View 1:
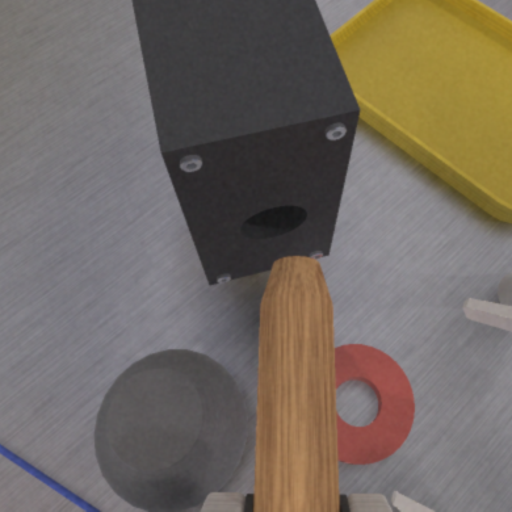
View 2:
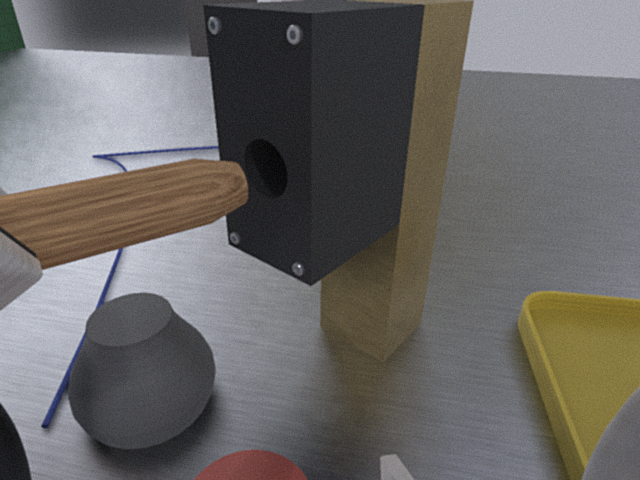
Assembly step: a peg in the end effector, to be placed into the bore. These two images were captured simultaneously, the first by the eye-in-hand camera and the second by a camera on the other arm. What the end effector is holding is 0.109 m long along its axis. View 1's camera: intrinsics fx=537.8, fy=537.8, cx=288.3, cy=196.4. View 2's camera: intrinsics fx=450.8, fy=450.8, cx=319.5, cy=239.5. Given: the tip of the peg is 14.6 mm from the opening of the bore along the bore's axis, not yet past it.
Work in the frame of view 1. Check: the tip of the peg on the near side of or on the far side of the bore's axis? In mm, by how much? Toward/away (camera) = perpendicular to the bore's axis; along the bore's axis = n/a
Near side, 0.2 mm
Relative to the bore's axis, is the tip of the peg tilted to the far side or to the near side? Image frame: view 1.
Far side
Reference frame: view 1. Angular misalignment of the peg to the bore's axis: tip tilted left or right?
Right
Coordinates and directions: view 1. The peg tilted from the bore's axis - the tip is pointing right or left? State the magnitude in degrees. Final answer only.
Right, 15°
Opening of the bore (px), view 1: (273, 223)
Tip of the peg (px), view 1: (296, 264)
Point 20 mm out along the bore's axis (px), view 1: (291, 285)
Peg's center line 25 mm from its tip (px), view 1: (296, 354)
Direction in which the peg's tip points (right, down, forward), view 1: [0.01, -0.88, 0.47]
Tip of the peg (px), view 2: (238, 183)
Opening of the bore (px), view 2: (265, 169)
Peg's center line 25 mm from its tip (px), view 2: (158, 201)
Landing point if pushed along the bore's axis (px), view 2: (271, 169)
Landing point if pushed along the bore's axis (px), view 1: (283, 220)
